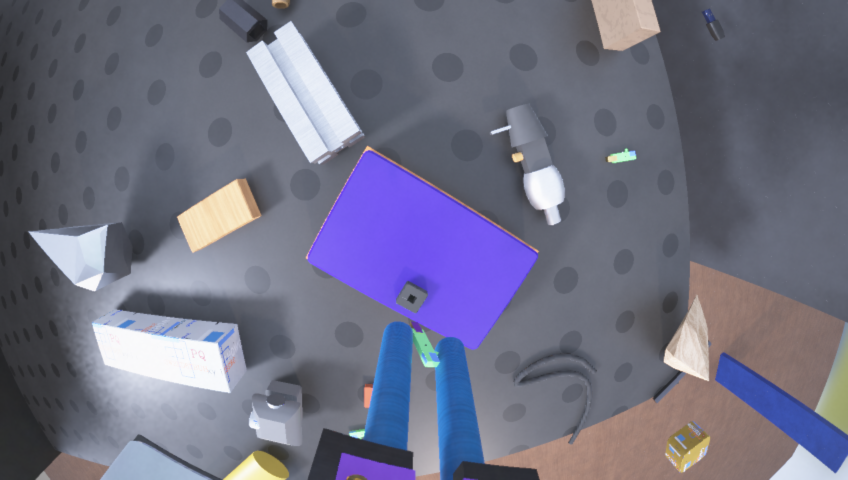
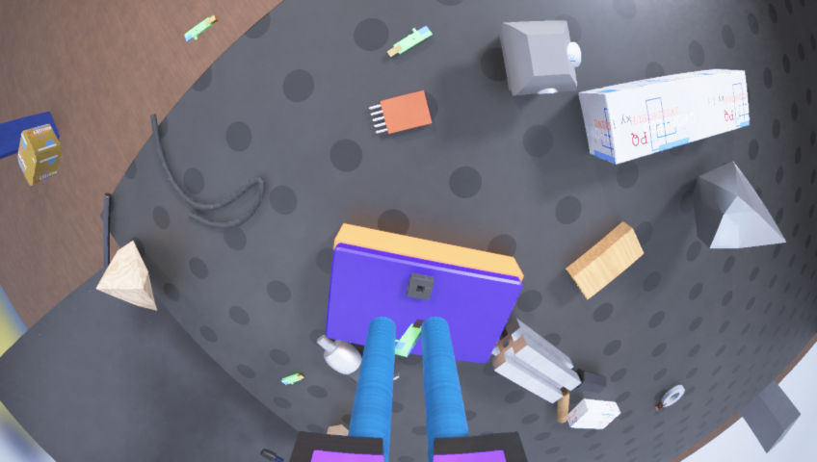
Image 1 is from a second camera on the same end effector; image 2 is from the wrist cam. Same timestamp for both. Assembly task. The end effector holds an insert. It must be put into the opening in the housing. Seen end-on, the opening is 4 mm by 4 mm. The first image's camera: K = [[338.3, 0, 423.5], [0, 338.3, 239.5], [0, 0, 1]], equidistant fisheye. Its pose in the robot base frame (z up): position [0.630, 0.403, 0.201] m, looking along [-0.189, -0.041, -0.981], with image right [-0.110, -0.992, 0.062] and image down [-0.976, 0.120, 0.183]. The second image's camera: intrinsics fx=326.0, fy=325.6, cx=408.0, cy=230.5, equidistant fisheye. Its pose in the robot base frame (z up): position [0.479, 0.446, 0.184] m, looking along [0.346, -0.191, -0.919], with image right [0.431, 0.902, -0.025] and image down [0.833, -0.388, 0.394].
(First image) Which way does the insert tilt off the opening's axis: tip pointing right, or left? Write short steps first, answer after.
Tip at (412, 324)
20 mm back along its center line: (427, 354)
If it were straight, that would be at (414, 346)
The difference has a component of 12.8 px right
At about 2.58 px/mm, that's 12.8 / 2.58 = 5.0 mm
Its tail end leans asin(5.0 / 20) = 14° that way, so its tip points left
So: Left
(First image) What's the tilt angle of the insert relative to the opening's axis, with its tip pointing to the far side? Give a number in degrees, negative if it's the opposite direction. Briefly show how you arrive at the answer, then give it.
Tip at (412, 324)
20 mm back along its center line: (427, 354)
If it were straight, that would be at (414, 346)
The difference has a component of 11.3 px to the far side
At about 2.2 px/mm, that's 11.3 / 2.2 = 5.1 mm
Its tail end leans asin(5.1 / 20) = 15° that way, so its tip points to the near side
So: -15
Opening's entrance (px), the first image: (411, 298)
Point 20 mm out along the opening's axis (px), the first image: (413, 313)
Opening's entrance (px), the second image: (420, 289)
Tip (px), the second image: (421, 322)
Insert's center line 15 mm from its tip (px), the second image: (409, 339)
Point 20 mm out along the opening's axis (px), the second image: (420, 311)
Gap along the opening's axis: 29.9 mm
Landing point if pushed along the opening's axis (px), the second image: (420, 287)
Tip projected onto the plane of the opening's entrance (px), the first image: (411, 300)
